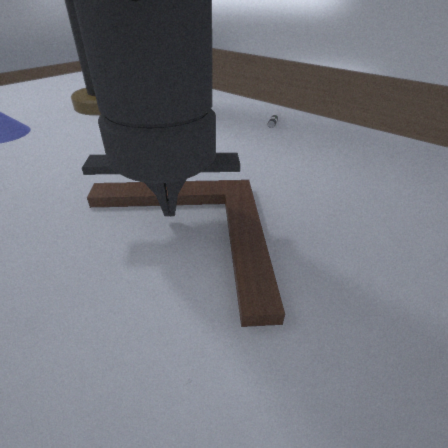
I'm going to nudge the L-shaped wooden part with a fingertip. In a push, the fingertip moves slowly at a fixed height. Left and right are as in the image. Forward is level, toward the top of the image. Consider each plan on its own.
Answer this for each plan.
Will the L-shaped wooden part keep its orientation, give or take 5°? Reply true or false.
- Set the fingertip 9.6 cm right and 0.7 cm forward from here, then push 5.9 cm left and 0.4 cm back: true
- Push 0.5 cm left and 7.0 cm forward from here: false
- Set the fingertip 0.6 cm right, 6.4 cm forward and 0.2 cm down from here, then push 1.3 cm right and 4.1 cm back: true
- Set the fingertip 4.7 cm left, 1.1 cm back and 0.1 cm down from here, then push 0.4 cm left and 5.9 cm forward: false
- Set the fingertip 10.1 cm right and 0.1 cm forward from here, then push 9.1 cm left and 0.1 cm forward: true
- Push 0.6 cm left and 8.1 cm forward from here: false
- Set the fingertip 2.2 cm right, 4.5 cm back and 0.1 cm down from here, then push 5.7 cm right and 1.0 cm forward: false
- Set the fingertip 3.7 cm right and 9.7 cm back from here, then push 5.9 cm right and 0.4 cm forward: false
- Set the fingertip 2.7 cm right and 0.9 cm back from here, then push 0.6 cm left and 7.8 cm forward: true
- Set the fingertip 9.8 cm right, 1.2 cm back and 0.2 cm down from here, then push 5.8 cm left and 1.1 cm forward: true
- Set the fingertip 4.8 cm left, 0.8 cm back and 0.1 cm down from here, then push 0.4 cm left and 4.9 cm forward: false
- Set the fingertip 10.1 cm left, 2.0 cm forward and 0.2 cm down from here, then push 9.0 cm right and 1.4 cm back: true
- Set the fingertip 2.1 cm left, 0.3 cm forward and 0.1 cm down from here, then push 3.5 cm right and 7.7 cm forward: false
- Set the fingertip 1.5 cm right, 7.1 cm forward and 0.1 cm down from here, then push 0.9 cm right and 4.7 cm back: true
